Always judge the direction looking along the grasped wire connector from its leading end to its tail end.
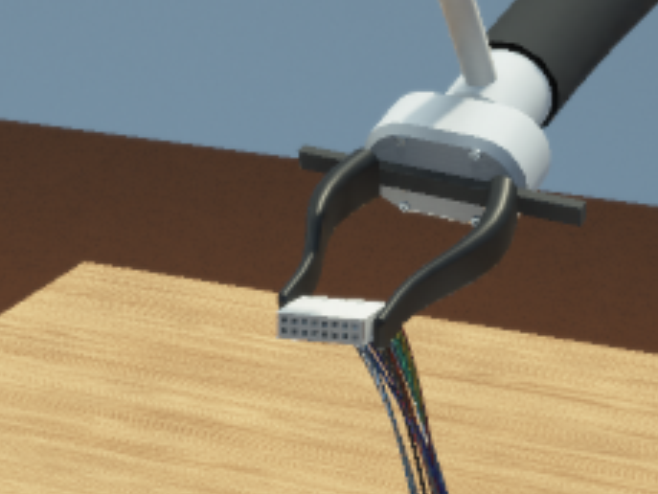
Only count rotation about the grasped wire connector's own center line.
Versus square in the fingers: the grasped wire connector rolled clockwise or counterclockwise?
counterclockwise

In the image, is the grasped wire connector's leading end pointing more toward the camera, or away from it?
toward
